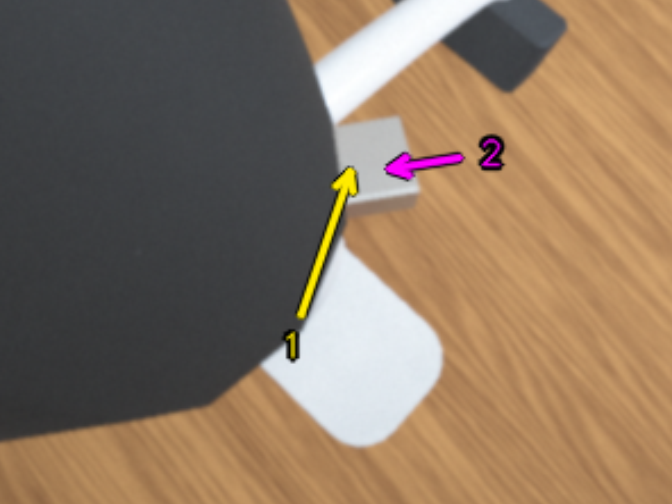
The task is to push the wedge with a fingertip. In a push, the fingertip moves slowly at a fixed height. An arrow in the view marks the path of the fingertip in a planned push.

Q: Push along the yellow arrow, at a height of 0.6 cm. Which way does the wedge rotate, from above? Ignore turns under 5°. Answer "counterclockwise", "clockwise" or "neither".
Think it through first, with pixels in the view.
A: The push goes from [301, 315] to [350, 171].
In the view, it goes mostly up.
The center of mass is at [361, 176]. Projected to the push's height, it's at [362, 180].
The push's line passes left of the center of mass.
Pushing up, left of the center of mass, turns it clockwise.
Answer: clockwise
